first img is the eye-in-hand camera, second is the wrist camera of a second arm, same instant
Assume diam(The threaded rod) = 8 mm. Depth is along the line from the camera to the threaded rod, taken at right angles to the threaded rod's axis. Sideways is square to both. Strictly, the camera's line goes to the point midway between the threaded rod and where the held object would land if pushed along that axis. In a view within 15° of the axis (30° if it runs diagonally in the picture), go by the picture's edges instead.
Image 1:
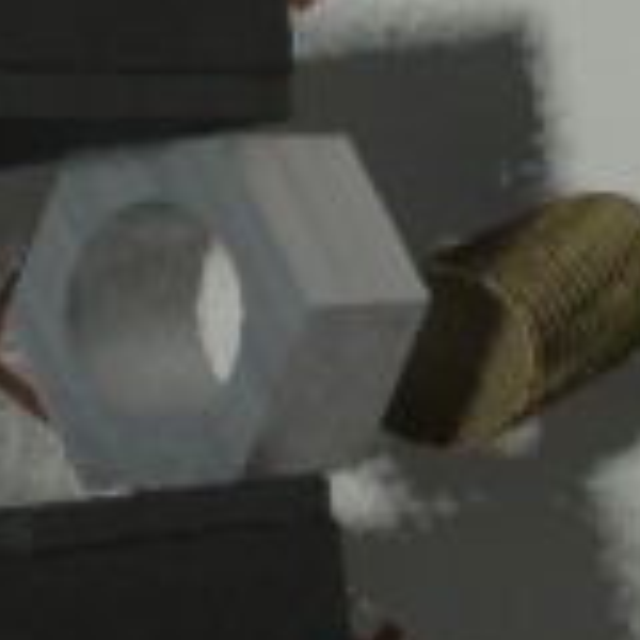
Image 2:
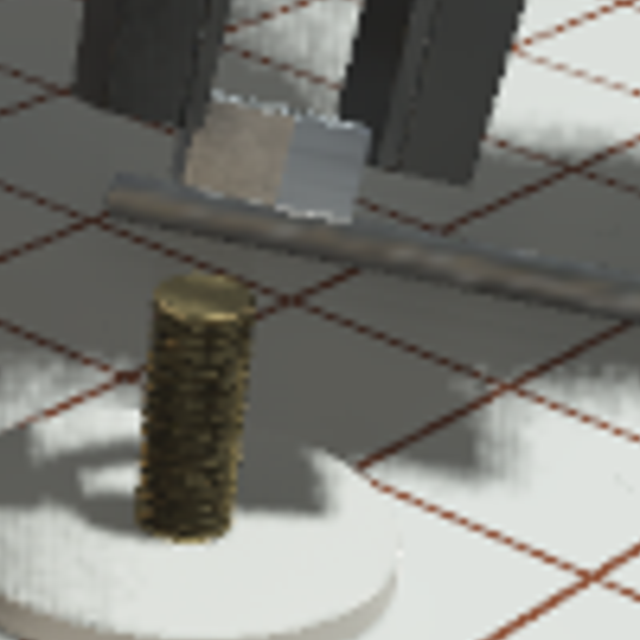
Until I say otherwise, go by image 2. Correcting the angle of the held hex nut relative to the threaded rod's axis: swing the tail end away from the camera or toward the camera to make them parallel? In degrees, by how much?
Toward, 19°
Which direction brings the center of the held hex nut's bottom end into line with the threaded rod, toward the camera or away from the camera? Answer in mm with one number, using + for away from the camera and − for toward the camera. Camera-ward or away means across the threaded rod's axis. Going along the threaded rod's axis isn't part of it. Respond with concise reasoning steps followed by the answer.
Image 2: leading end at x=258, y=200, threaded rod at x=205, y=293
Image 1: leading end at x=283, y=307, threaded rod at x=437, y=359
Let g be the gap along the axis, d the offset away from image 2's camera, and s the offset to the right in image 2
s ≈ 3.2 mm
In image 2 it looks 7.2 mm out along the axis: 0.91 g + 0.41 d = 7.2
In image 1 it looks 4.1 mm out along the axis: 0.42 g + 0.79 d - 0.45 s = 4.1
Solving: g = 6.2 mm, d = 3.7 mm
Answer: -3.7
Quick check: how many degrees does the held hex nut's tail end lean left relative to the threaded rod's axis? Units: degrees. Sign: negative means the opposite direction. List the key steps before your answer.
Leading end at x=258, y=200
10 mm back along its center line: x=289, y=66
If it were straight, that would be at x=272, y=72
The difference has a component of 16.6 px right
At about 13.71 px/mm, that's 16.6 / 13.71 = 1.2 mm
Its tail end leans asin(1.2 / 10) = 7° that way, so its leading end points left
Answer: -7
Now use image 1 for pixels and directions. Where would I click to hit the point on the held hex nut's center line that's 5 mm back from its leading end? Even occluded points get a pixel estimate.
x=188, y=312
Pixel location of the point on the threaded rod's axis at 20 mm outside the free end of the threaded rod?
x=213, y=474
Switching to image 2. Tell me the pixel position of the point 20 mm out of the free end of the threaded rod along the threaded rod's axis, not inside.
x=231, y=36
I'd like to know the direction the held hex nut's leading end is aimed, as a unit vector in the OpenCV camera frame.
[-0.21, 0.95, 0.23]
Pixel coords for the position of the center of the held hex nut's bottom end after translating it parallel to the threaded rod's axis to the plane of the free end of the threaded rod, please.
x=249, y=278
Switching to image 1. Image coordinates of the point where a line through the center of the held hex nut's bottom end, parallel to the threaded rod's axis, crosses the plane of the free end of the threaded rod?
x=351, y=277
